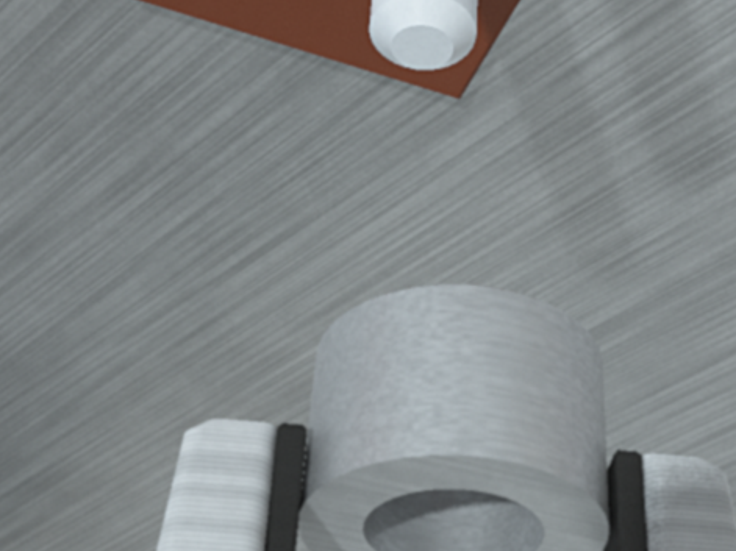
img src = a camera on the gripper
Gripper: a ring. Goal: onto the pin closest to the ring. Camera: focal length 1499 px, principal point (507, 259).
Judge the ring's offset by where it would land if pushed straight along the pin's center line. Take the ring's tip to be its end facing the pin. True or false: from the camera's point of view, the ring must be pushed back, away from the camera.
False
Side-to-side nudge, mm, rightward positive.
-4 mm
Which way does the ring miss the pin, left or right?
right
